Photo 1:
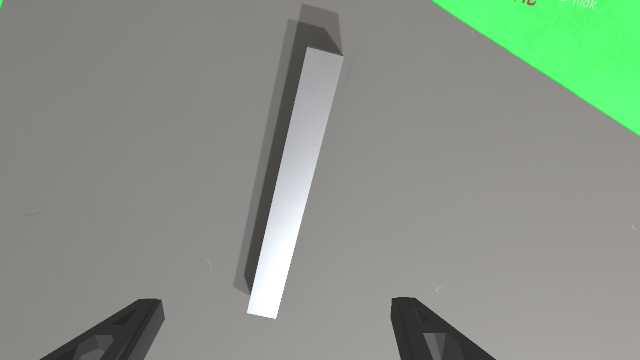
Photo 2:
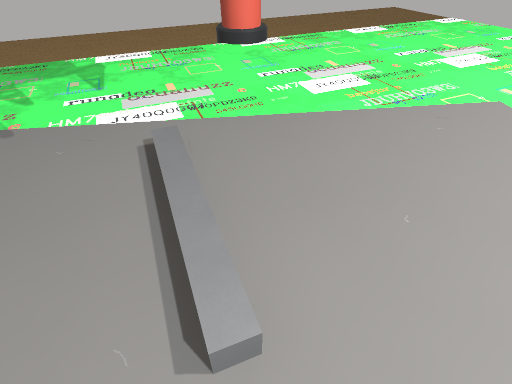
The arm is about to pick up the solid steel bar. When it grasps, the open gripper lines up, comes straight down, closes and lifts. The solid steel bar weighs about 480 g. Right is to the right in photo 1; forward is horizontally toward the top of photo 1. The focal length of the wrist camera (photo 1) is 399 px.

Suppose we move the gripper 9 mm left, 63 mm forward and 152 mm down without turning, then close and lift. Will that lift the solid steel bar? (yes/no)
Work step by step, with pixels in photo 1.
Open fingertips: [233, 23] and [333, 23]
Their height above the table: 7 mm
Way in: clear.
Between the pads: nothing. They close 9 mm to the side of it.
Answer: no

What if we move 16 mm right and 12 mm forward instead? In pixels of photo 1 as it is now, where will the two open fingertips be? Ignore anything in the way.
[227, 265] and [465, 263]

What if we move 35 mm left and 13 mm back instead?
[29, 352] and [246, 350]

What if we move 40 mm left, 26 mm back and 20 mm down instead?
[69, 335] and [244, 333]

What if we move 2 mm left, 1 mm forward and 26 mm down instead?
[186, 247] and [368, 246]

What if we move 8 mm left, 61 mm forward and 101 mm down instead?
[212, 29] and [341, 29]

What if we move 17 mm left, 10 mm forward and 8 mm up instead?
[61, 293] and [318, 292]
